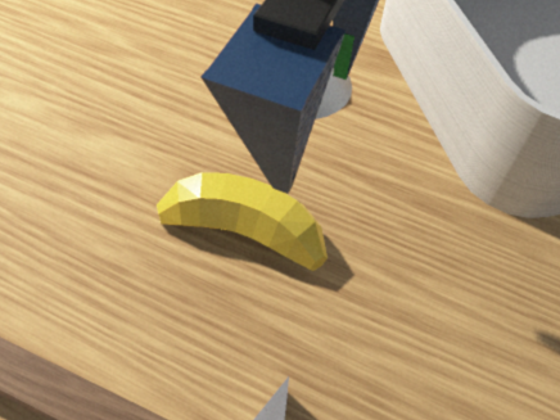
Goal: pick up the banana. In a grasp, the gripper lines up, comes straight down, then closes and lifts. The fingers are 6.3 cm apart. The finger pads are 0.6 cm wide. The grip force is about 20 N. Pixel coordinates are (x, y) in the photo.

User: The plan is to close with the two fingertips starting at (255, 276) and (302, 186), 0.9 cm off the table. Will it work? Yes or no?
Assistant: Yes
